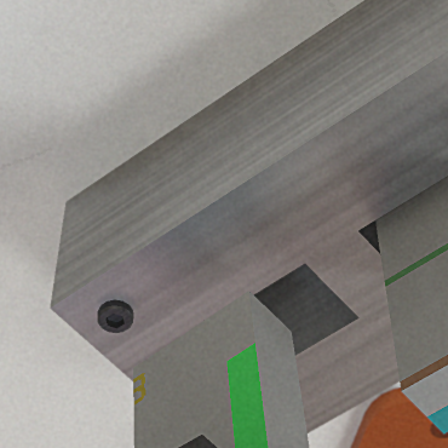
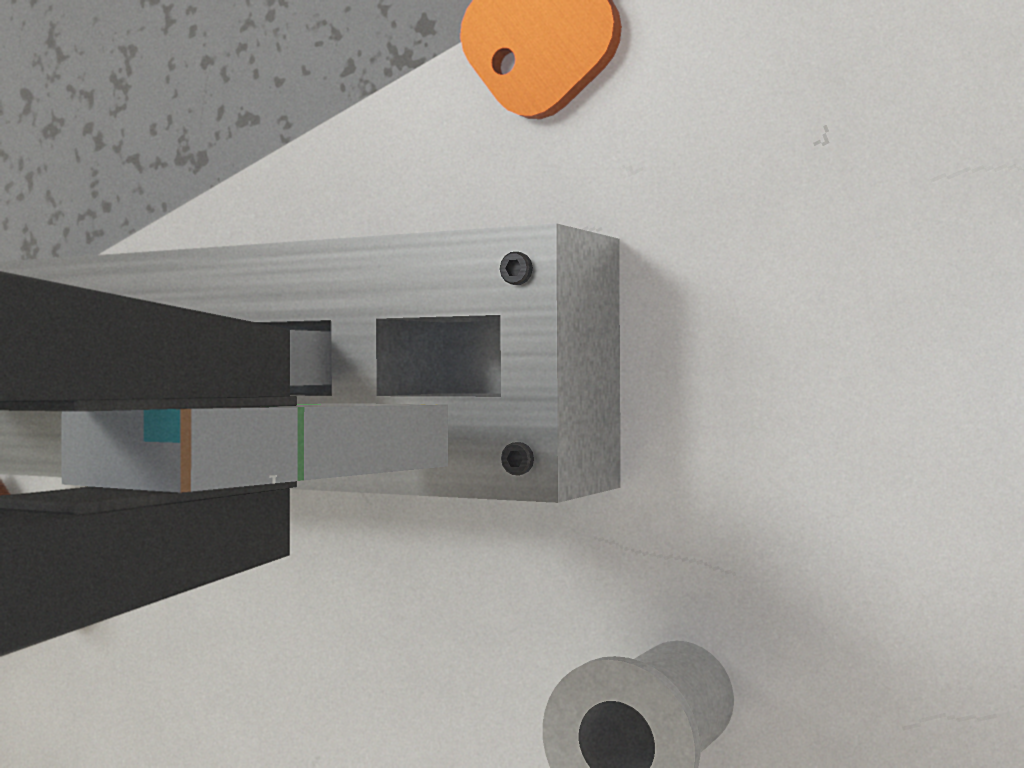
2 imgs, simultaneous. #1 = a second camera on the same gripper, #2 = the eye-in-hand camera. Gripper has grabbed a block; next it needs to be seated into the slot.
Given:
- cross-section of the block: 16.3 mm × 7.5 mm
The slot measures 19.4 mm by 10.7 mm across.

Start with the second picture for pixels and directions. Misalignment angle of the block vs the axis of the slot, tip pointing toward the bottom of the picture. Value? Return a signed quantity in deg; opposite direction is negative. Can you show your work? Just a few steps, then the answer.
Tip at (394, 434)
30 mm back along its center line: (220, 443)
If it were straight, that would be at (234, 449)
The difference has a component of 6.6 px toward the top of the picture
At about 9.67 px/mm, that's 6.6 / 9.67 = 0.7 mm
Its back end leans asin(0.7 / 30) = 1° that way, so its tip points toward the bottom of the picture
=> 1
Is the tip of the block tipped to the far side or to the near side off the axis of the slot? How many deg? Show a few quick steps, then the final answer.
If it were straight, the block would be seen about 33° from end-on
It's seen about 37° from end-on
Its back end leans 37 - 33 = 4° to the far side, so its tip points to the near side
=> 4 degrees to the near side
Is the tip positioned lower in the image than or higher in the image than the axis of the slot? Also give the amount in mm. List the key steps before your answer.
Tip at (394, 434), slot at (436, 356)
Gap along the axis ≈ 11.3 mm
Pushed straight in, it lands at (440, 429)
Its miss has a component of 73.0 px toward the bottom of the picture
Scale that way ≈ 7.47 px/mm
Offset = 73.0 / 7.47 = 9.8 mm
=> 9.8 mm lower
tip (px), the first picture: (211, 349)
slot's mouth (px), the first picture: (266, 330)
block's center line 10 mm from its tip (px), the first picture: (217, 414)
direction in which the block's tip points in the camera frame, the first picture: [-0.07, -0.50, 0.86]
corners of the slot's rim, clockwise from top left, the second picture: (375, 318), (500, 314), (501, 396), (376, 396)
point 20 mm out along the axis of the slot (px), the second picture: (349, 355)
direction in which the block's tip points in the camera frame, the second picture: [0.51, 0.00, 0.86]
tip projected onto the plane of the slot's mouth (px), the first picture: (212, 283)
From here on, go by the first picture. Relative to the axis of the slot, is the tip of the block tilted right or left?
left
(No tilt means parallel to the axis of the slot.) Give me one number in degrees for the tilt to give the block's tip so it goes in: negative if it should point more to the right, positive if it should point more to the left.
-3°
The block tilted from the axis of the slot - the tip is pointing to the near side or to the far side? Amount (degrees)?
1 degree to the far side
